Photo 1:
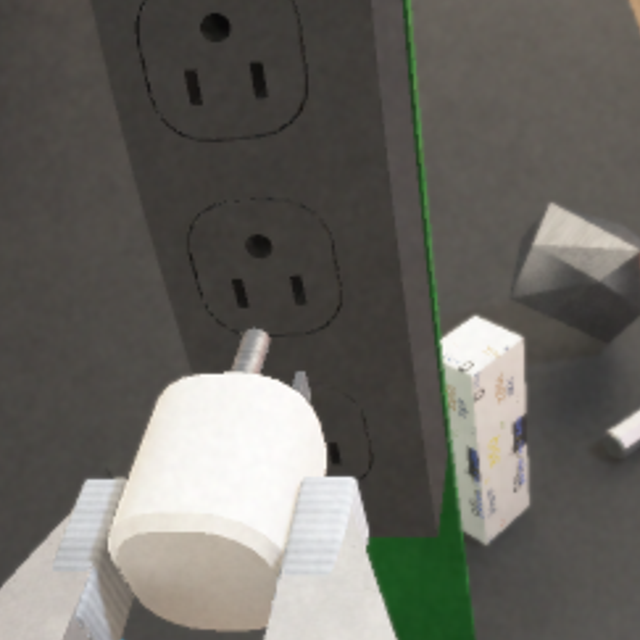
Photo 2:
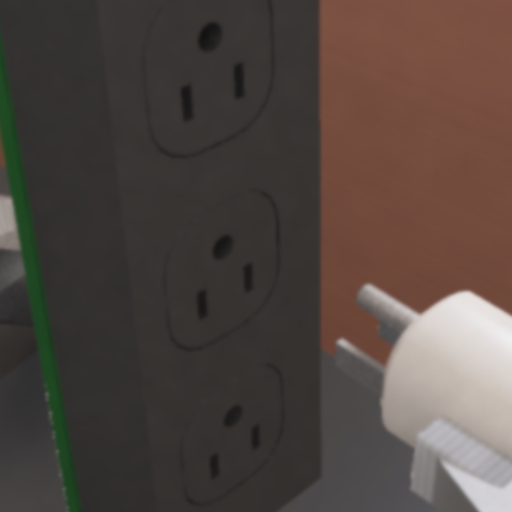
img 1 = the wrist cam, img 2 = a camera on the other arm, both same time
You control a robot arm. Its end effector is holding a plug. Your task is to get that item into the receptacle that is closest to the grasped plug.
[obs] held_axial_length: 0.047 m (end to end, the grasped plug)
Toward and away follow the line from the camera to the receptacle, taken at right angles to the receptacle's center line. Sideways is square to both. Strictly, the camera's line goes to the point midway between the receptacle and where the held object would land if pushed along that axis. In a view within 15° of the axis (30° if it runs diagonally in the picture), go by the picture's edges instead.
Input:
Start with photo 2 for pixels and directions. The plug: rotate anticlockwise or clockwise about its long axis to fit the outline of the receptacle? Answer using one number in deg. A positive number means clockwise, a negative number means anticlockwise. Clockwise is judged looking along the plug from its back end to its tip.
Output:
0
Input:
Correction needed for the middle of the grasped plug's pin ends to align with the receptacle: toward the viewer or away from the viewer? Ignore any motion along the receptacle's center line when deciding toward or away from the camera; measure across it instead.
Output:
toward
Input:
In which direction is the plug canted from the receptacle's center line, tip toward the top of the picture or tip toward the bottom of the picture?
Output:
up
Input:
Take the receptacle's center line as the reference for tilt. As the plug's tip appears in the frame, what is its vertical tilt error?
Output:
Tip tilted up
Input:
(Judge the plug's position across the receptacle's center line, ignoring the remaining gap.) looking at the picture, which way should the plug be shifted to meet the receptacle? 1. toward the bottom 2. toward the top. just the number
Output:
1
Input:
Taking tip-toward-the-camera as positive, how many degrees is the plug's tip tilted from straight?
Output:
3 degrees
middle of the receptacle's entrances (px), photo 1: (264, 271)
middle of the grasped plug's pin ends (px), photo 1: (264, 362)
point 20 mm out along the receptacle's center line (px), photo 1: (238, 329)
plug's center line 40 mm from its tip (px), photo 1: (211, 544)
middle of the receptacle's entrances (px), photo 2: (224, 271)
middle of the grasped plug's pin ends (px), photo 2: (360, 317)
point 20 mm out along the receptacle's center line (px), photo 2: (293, 312)
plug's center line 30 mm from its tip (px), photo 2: (480, 393)
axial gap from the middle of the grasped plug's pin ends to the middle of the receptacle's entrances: 30.6 mm
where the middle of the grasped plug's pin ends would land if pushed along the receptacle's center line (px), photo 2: (252, 254)
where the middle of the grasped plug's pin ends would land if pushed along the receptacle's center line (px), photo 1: (301, 268)
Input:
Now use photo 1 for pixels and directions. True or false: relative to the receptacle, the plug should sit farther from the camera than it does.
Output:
True
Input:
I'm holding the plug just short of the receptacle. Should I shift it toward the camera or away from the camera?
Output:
I should shift it away from the camera.
